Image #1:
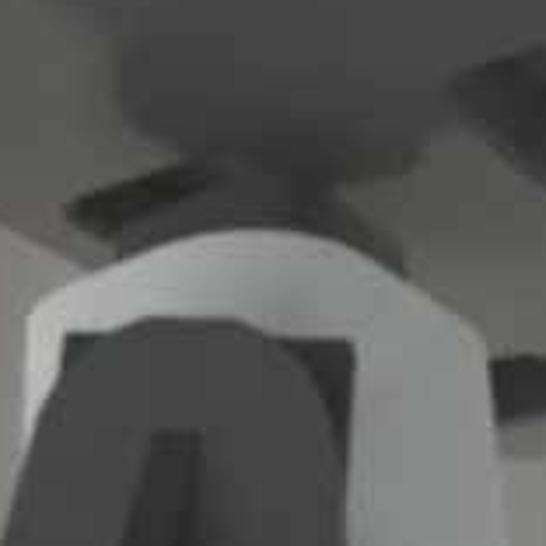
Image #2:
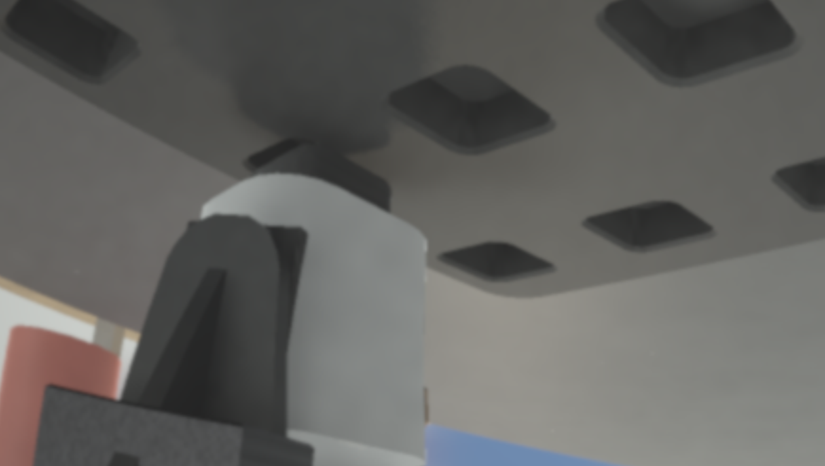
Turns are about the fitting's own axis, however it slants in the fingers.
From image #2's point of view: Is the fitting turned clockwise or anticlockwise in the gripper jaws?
anticlockwise
